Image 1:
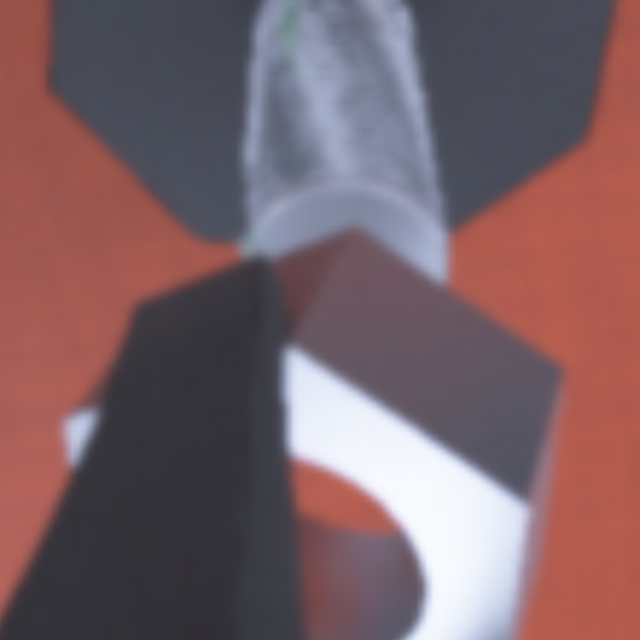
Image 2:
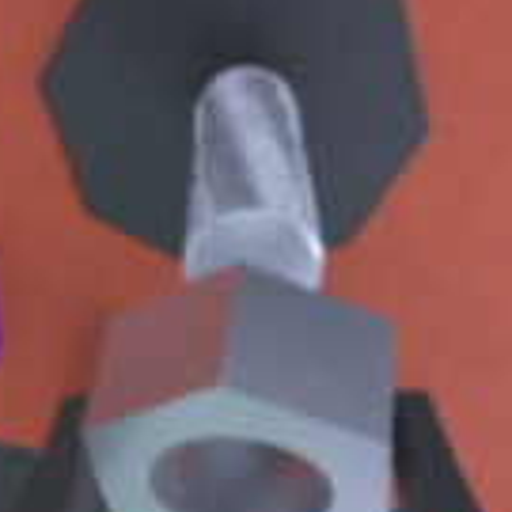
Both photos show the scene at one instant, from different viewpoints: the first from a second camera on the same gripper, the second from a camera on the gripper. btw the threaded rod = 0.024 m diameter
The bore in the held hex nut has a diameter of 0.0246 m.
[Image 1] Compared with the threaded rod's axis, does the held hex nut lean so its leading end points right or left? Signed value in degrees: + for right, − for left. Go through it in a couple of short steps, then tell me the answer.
Leading end at x=352, y=430
10 mm back along its center line: x=322, y=494
If it were straight, that would be at x=355, y=497
The difference has a component of 32.7 px left
At about 11.24 px/mm, that's 32.7 / 11.24 = 2.9 mm
Its back end leans asin(2.9 / 10) = 17° that way, so its leading end points right
Answer: 17
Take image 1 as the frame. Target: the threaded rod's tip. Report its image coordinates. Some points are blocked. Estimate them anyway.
x=345, y=275
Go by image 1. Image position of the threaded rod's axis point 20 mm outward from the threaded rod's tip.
x=349, y=378
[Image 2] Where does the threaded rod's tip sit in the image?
x=253, y=270
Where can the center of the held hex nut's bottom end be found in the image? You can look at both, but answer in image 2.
x=257, y=370
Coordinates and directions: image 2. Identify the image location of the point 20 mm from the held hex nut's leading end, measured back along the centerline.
x=240, y=488
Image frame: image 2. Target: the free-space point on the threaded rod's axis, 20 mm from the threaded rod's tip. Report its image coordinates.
x=256, y=336
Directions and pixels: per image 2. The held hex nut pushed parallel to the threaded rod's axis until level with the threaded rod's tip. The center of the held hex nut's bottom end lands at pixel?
x=253, y=270
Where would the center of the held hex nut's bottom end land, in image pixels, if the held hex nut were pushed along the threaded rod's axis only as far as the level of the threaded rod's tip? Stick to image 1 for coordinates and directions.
x=345, y=275
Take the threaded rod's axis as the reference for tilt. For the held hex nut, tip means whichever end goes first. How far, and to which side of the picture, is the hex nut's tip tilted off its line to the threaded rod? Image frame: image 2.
8° to the right
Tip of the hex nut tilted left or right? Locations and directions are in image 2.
Right
